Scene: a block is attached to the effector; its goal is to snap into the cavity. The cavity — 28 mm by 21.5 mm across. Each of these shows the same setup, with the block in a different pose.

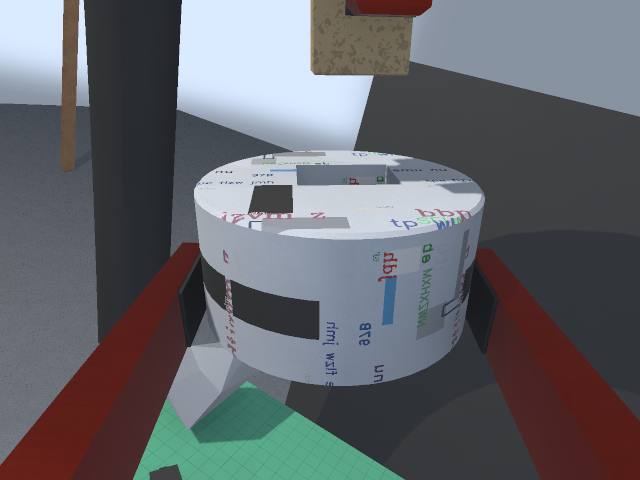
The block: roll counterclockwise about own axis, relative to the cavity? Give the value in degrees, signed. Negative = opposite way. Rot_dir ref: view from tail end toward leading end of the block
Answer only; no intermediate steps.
0

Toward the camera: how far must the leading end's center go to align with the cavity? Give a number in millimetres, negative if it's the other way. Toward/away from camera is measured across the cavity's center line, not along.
0.6

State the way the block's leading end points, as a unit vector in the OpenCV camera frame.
[-0.01, 0.92, 0.40]

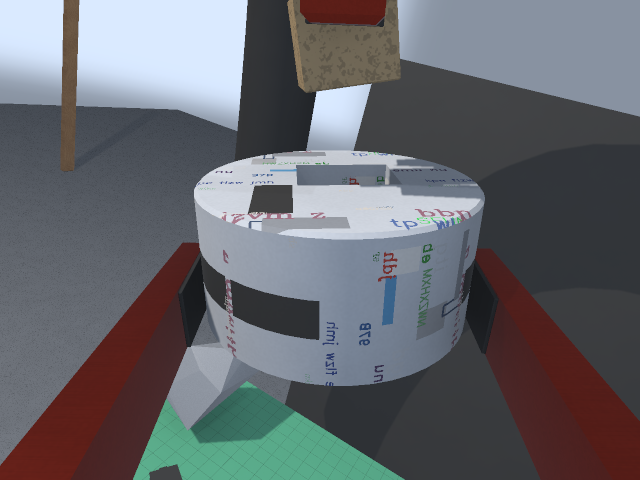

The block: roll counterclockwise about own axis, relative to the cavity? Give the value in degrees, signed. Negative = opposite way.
4

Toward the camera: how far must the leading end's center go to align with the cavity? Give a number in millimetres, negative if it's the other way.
-3.5

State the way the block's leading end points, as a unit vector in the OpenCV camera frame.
[0.12, 0.90, 0.42]

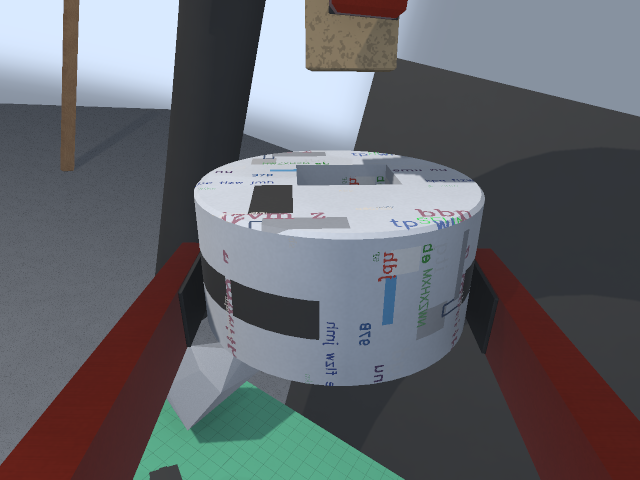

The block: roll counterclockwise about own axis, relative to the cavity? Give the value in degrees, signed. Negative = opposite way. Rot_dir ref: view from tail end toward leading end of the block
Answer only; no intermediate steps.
-8

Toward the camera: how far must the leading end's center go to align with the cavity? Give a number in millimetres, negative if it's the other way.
7.3

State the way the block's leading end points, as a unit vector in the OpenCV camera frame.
[-0.01, 0.94, 0.33]

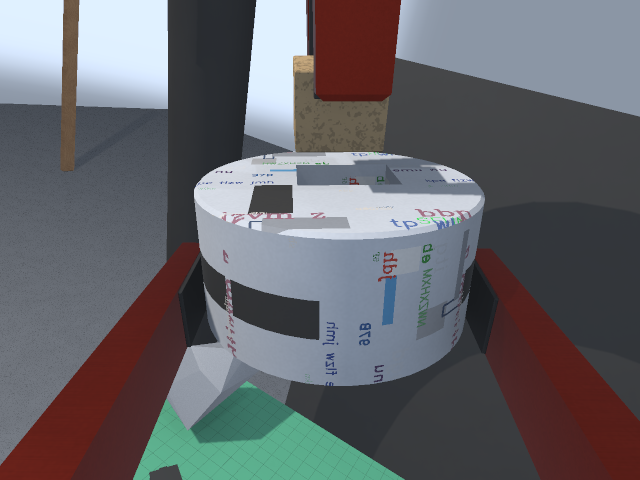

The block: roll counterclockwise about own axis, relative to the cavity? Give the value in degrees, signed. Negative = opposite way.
1

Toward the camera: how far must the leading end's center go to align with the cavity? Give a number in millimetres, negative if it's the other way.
1.6

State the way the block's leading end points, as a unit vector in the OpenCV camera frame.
[-0.03, 0.83, 0.56]

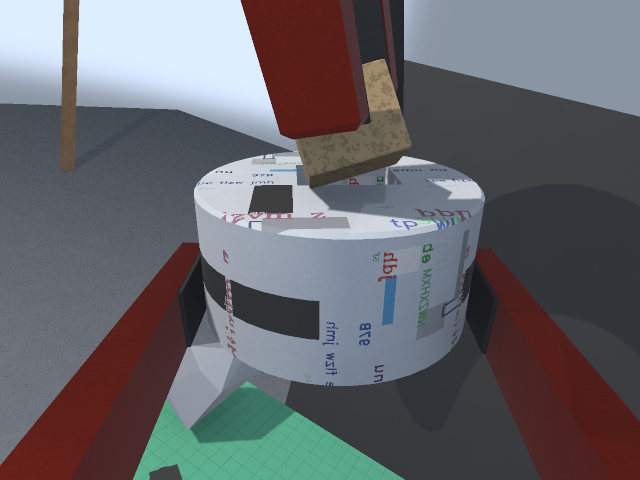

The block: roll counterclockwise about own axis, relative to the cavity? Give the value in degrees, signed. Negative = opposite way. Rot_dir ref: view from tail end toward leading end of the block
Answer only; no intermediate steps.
2

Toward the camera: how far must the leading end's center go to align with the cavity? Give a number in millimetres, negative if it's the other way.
-20.4

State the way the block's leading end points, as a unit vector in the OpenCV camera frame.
[0.29, 0.96, -0.05]

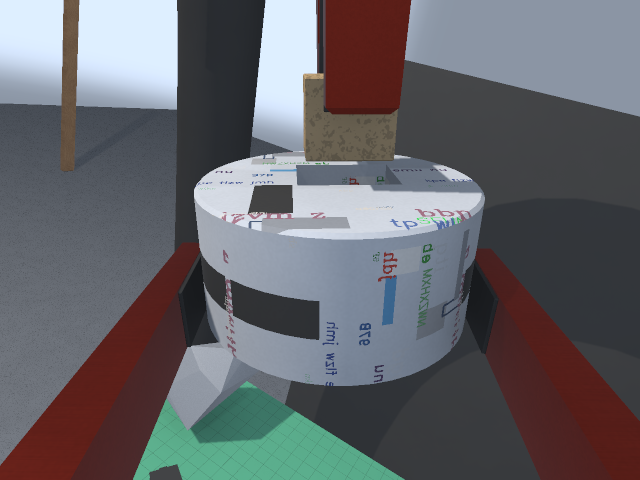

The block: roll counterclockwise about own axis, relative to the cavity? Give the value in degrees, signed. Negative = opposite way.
0

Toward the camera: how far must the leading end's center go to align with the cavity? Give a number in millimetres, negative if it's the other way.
0.0

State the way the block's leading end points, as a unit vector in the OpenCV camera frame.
[-0.01, 0.91, 0.40]

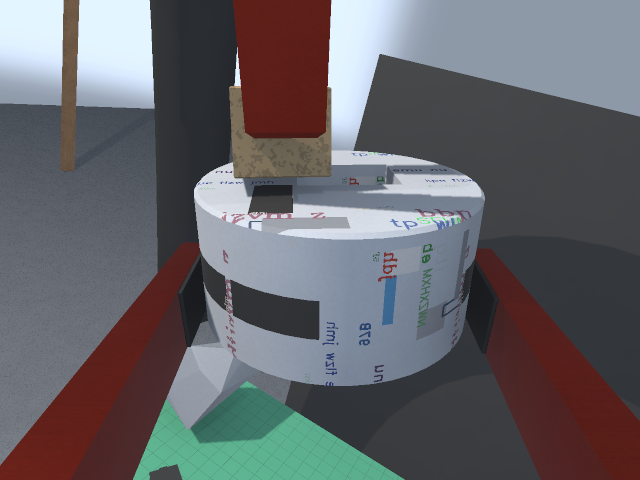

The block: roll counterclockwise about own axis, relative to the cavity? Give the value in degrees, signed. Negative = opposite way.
4

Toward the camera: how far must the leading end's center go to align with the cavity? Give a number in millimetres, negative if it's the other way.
-11.6

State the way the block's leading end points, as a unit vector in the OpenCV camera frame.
[0.00, 0.97, 0.25]

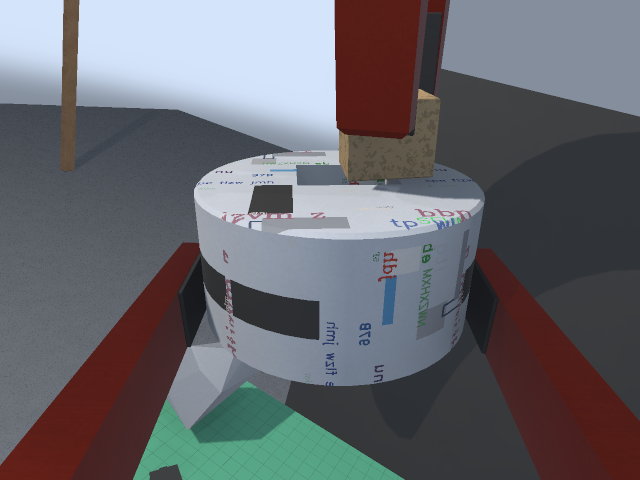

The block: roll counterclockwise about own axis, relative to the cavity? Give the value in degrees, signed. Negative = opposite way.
2

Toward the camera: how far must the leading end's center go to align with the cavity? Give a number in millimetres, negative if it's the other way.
2.2

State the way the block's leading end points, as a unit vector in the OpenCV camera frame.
[0.02, 0.89, 0.46]
